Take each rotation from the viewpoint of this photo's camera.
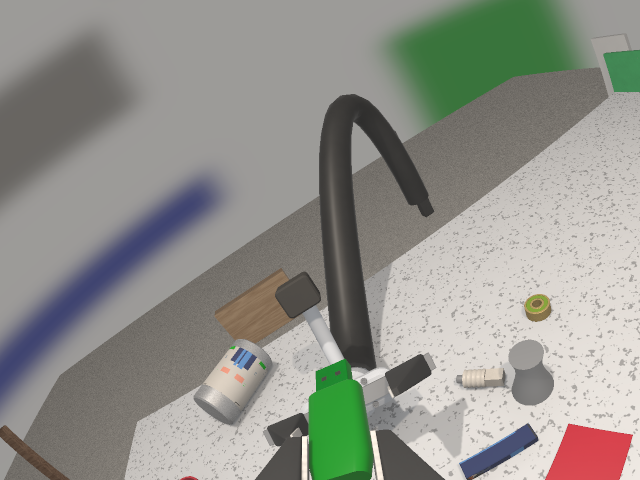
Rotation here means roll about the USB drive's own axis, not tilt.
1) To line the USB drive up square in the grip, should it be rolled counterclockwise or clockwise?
clockwise
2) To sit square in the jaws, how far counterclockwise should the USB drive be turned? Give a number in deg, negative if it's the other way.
-25.4
